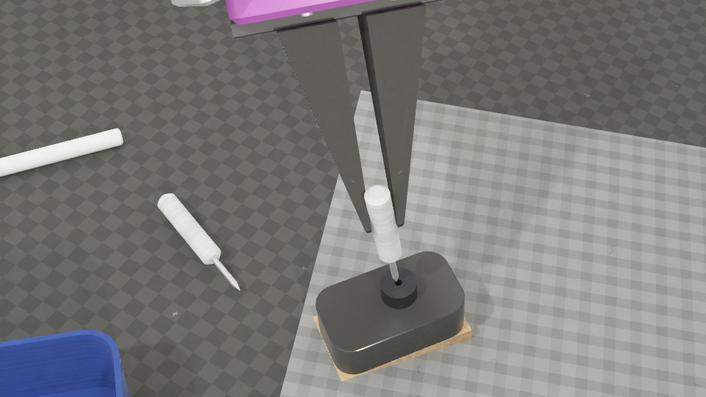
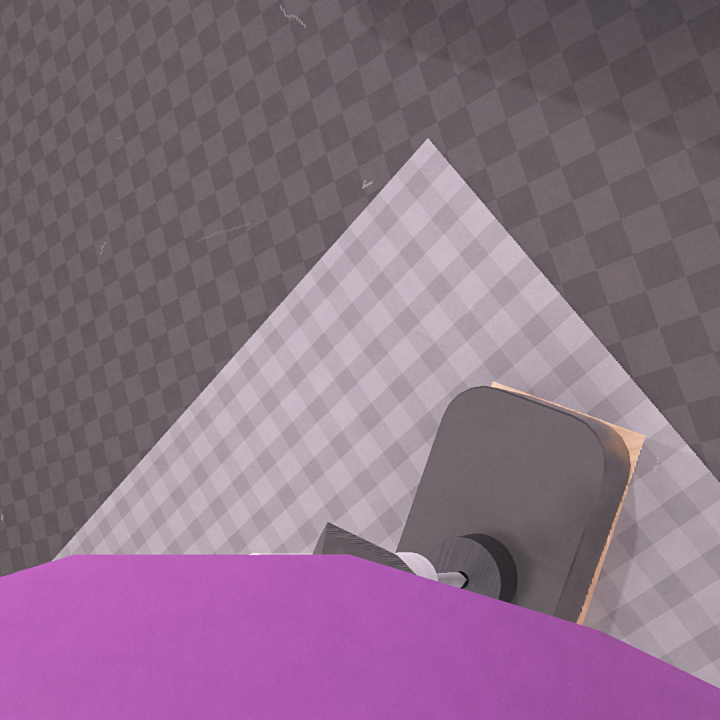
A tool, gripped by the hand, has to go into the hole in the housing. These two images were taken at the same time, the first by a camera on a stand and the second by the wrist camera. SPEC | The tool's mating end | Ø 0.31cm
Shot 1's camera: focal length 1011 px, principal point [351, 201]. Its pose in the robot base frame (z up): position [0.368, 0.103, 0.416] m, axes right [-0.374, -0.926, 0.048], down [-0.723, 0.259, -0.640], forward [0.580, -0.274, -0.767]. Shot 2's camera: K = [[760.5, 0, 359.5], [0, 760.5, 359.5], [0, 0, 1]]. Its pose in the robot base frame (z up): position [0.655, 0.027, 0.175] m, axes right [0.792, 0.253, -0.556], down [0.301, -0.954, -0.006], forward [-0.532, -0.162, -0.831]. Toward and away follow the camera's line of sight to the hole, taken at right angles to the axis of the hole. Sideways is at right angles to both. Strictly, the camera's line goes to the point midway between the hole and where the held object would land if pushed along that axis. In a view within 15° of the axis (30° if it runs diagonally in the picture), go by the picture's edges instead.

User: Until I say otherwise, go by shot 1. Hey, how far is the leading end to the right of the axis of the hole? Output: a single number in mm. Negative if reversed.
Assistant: -1

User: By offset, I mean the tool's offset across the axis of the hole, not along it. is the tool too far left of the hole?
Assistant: yes

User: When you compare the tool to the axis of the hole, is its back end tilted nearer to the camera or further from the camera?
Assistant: nearer

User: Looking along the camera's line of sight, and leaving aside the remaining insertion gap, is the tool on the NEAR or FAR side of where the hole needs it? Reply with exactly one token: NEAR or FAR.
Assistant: FAR

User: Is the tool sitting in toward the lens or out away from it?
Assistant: out

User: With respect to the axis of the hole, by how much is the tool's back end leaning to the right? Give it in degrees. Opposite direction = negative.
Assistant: -5

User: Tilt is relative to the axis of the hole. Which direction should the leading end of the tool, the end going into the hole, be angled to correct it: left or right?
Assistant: left
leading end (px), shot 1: [396, 281]
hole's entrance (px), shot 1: [398, 282]
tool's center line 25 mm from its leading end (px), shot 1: [390, 252]
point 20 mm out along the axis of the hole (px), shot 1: [397, 258]
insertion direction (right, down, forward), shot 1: [0.06, 0.60, 0.79]
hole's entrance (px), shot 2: [460, 580]
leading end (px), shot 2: [465, 579]
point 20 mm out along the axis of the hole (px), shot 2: [415, 593]
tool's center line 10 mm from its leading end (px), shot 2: [445, 581]
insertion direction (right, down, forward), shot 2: [0.52, 0.12, 0.84]
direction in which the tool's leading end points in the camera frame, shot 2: [0.49, 0.21, 0.84]
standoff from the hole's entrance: 0 mm
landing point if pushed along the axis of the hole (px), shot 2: [465, 579]
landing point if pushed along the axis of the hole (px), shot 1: [396, 281]

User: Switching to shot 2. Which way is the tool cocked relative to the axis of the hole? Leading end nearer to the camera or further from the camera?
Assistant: further
